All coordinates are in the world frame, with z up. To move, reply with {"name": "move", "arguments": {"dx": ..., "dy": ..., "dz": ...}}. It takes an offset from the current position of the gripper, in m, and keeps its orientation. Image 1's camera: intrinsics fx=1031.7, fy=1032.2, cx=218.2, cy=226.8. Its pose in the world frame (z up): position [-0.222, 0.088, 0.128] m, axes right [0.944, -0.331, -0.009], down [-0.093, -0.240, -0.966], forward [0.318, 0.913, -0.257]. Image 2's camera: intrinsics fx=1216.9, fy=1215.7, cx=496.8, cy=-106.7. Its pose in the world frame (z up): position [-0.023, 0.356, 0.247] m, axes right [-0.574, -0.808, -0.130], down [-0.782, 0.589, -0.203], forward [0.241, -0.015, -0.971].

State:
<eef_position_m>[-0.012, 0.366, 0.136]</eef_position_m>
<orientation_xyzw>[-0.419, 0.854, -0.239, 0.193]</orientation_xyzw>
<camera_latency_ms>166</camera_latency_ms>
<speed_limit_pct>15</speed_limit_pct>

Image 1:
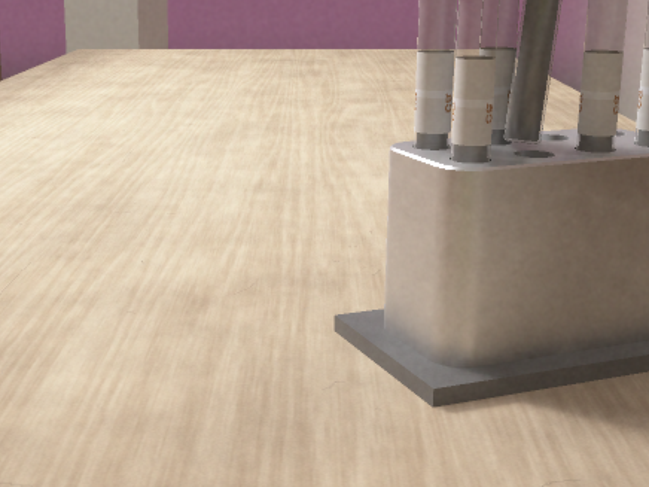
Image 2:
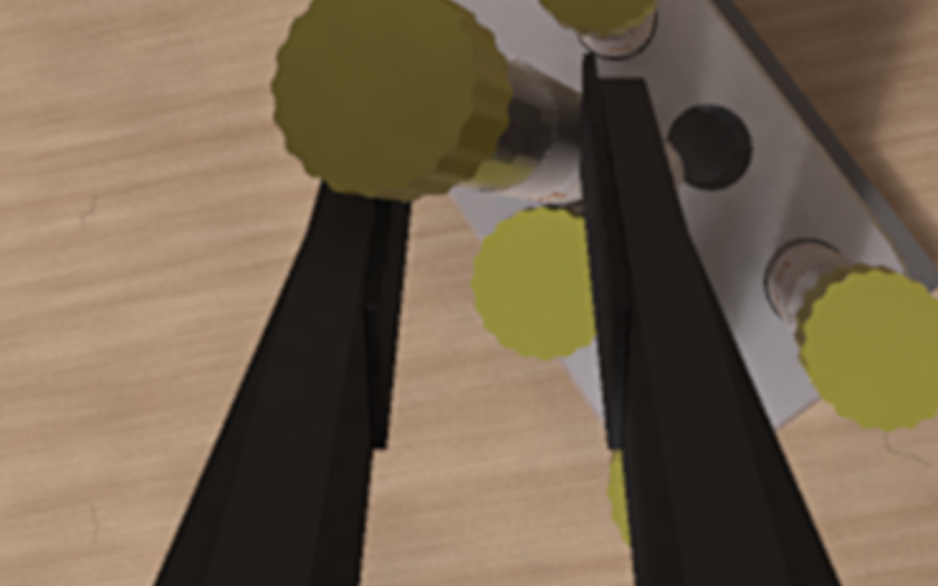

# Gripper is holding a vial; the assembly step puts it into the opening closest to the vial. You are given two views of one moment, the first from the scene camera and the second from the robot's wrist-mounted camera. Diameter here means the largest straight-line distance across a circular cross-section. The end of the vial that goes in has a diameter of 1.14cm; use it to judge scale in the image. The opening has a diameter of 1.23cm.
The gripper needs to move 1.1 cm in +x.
{"name": "move", "arguments": {"dx": 0.011, "dy": 0.000, "dz": 0.000}}
